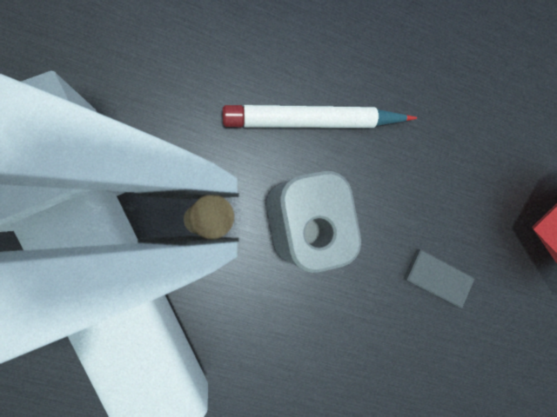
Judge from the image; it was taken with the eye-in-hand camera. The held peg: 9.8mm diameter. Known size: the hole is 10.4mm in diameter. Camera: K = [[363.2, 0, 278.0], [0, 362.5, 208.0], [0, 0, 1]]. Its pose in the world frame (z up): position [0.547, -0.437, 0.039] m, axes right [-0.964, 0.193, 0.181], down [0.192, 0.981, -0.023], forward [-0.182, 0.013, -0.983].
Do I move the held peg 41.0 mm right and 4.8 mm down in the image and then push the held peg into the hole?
No. Tilt the held peg's back end 6.2° left, pivoting on its tip. Then make that move, and slide it straight in.
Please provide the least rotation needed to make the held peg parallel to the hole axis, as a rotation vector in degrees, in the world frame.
[0, 6, 0]
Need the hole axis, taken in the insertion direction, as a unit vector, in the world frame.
[0.00, 0.00, -1.00]
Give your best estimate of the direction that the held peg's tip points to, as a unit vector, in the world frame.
[0.11, 0.00, -0.99]
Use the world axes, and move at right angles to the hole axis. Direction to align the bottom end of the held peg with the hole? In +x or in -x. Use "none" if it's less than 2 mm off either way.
-x
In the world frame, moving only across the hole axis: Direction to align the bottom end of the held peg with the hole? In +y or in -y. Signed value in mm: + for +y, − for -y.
12.8
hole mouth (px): (320, 233)
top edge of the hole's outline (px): (320, 218)
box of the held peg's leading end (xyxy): [183, 204, 214, 234]
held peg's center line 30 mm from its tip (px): (208, 217)
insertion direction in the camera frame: [-0.18, 0.02, 0.98]
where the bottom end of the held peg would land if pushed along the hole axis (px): (199, 219)
